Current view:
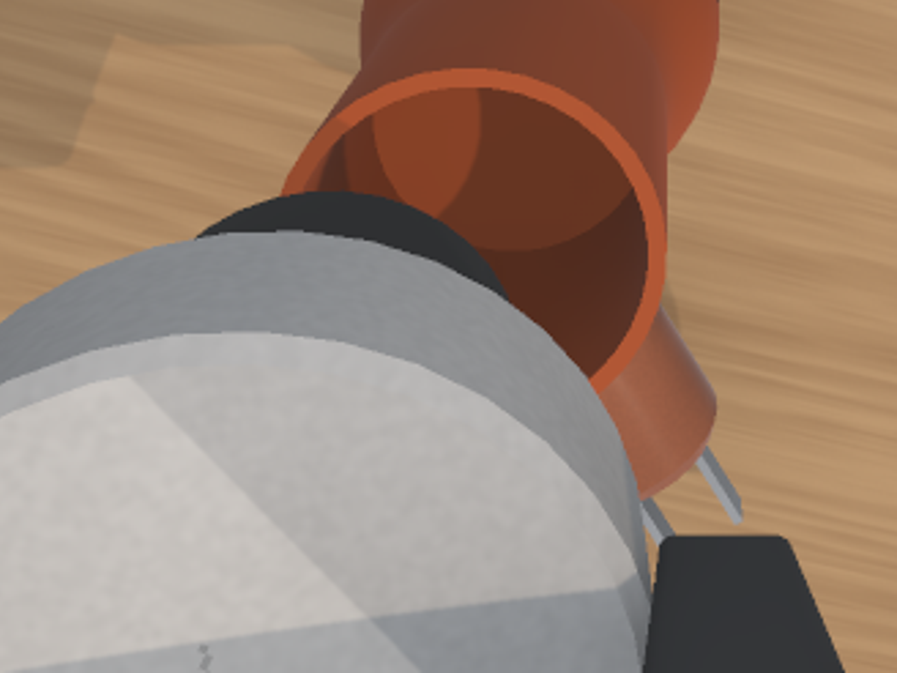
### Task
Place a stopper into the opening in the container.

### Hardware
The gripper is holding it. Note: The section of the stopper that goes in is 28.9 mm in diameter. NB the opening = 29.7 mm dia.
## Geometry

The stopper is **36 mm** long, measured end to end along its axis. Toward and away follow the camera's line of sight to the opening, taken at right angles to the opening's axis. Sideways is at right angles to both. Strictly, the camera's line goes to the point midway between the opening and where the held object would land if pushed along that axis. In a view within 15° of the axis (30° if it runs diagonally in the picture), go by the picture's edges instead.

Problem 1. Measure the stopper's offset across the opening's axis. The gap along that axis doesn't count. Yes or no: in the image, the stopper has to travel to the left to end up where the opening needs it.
No

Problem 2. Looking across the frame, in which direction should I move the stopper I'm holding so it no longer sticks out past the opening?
To the right.

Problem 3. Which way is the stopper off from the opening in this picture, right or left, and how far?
Left, 6.8 mm

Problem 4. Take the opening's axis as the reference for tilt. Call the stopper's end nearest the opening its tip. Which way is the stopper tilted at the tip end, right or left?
Left

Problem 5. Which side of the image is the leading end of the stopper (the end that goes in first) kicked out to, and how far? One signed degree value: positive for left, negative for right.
5°

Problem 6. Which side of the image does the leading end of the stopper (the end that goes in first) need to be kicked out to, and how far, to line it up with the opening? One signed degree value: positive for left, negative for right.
-5°

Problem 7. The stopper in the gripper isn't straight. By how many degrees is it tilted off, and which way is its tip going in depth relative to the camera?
2°, tip away from the camera

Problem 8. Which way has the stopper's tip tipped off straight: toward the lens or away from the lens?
Away from the lens, by 2°.
